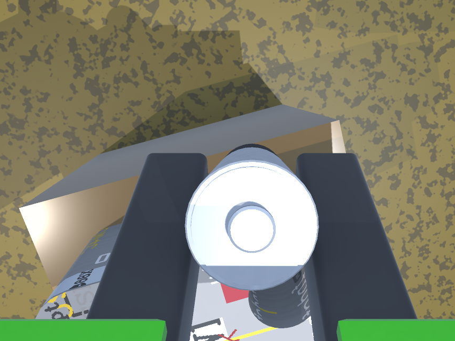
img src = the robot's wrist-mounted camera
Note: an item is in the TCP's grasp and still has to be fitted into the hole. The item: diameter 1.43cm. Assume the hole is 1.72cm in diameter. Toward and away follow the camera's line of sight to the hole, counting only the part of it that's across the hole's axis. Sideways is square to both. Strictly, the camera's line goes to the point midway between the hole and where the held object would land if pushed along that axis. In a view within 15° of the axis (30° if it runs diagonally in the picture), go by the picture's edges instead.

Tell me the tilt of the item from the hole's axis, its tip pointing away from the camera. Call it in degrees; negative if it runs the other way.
7.4

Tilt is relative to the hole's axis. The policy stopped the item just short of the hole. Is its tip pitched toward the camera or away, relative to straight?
Its tip is pitched away from the camera.

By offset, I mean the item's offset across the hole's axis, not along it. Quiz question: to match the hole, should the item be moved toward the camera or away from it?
Away from it

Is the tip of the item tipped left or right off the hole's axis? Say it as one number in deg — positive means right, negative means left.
3.3

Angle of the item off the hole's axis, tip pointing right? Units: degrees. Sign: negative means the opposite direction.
3.3
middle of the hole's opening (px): (284, 295)
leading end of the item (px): (251, 176)
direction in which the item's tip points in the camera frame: [0.00, -0.14, 0.99]
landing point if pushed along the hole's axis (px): (251, 175)
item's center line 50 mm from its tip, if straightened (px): (298, 270)
